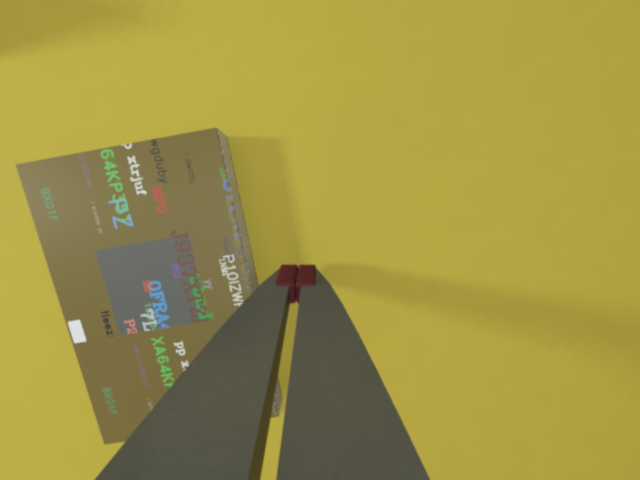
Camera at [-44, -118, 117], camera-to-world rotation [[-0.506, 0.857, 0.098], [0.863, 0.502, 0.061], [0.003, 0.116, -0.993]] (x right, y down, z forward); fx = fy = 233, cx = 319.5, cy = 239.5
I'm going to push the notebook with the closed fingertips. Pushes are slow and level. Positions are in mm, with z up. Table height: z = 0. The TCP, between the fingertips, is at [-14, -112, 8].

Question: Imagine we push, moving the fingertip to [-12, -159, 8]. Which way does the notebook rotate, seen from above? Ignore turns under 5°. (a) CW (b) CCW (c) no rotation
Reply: b

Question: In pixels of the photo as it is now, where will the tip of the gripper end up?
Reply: [207, 227]

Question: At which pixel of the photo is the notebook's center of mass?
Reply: [164, 294]

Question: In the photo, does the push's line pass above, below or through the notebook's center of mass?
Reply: Above it

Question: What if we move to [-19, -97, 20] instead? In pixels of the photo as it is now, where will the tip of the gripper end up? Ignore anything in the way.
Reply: [329, 287]

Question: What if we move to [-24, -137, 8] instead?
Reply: [261, 229]
